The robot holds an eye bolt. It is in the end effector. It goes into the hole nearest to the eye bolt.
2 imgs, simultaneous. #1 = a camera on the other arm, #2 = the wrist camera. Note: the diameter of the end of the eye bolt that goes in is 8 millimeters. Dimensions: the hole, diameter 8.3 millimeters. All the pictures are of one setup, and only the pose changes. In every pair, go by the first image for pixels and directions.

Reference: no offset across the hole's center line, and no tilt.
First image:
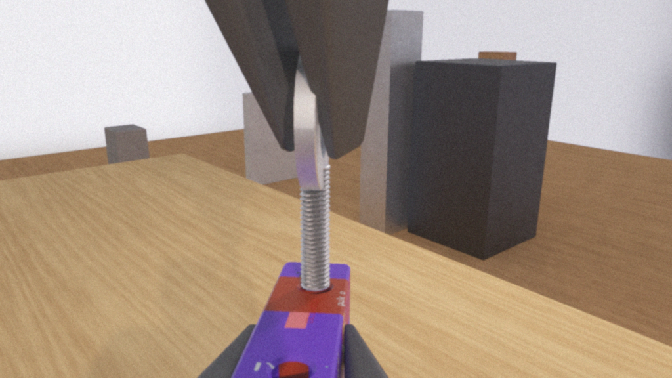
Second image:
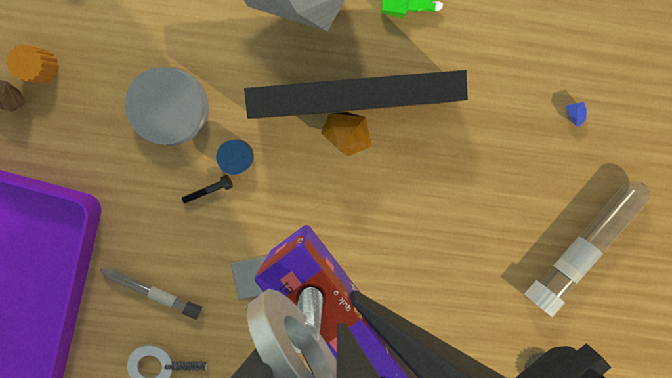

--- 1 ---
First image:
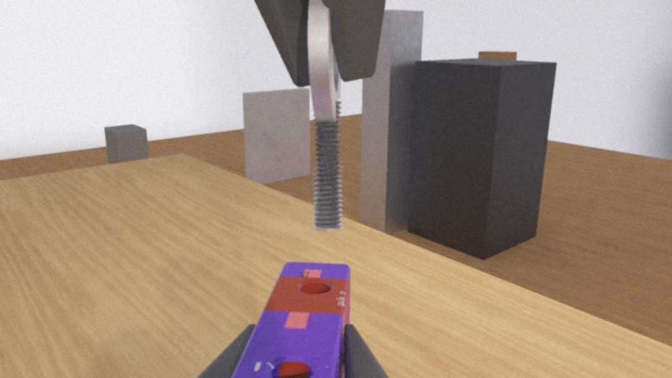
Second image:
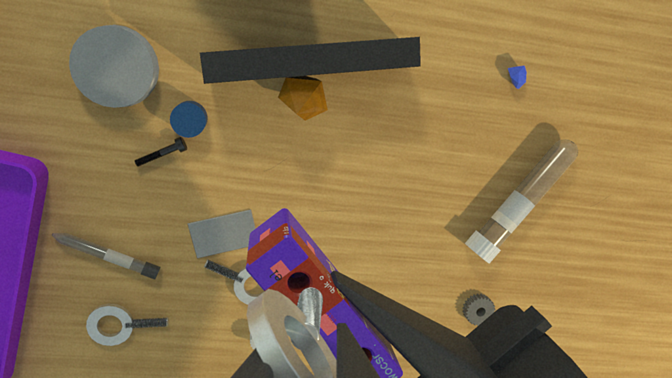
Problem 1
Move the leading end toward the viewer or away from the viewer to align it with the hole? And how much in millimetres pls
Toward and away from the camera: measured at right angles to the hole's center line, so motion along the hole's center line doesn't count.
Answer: 1 mm away
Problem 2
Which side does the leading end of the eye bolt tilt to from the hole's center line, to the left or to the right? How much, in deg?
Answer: 0°
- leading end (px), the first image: (327, 228)
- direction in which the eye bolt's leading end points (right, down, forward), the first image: [0.01, 1.00, 0.07]
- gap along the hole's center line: 17 mm

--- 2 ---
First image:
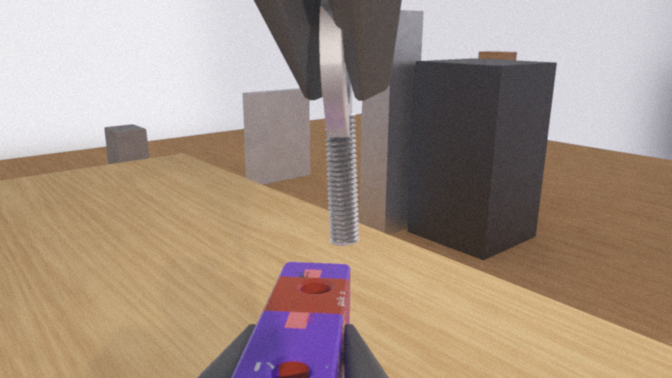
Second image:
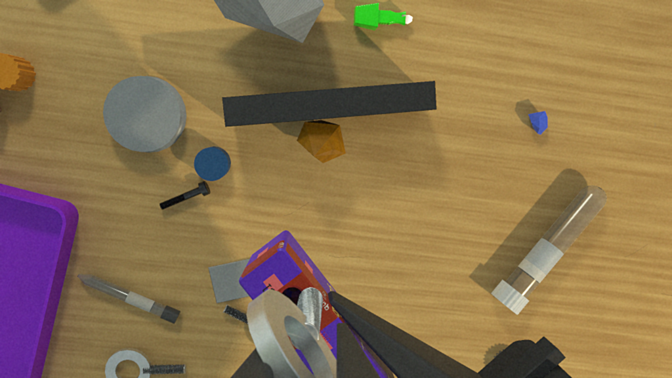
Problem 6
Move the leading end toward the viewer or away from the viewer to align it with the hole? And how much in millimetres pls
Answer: 2 mm away
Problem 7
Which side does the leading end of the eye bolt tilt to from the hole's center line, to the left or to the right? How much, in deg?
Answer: 2° right
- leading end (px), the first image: (344, 241)
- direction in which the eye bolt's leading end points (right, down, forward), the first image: [0.04, 0.98, 0.21]
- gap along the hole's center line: 14 mm

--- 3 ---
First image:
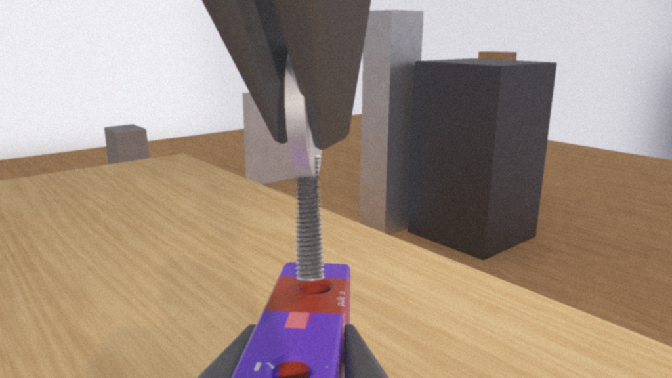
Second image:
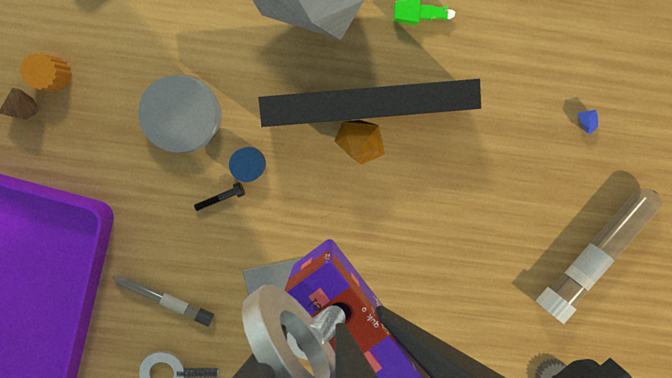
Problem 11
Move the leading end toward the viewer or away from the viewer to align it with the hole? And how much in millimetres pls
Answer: 1 mm toward
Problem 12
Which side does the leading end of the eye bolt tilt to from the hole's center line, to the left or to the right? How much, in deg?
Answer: 1° right
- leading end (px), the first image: (310, 278)
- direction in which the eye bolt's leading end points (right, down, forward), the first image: [0.03, 1.00, 0.00]
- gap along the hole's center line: 2 mm

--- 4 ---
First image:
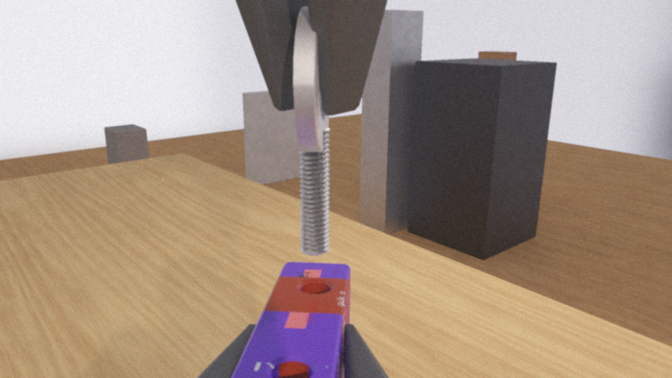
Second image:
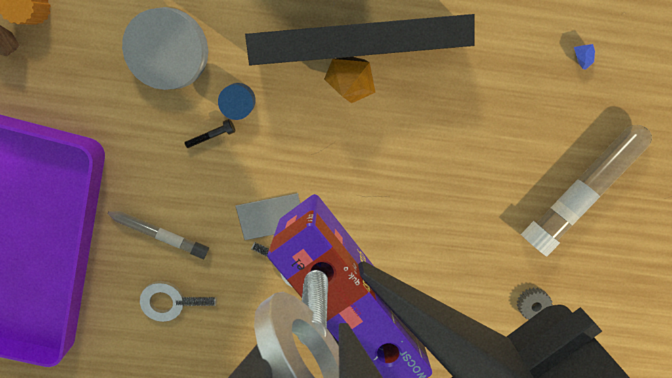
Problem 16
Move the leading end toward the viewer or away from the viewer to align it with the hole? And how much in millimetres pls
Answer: 2 mm toward
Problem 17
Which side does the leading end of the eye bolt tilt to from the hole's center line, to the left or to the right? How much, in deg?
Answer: 0°
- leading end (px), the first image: (314, 250)
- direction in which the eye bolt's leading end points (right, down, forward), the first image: [-0.01, 0.97, 0.24]
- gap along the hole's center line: 9 mm
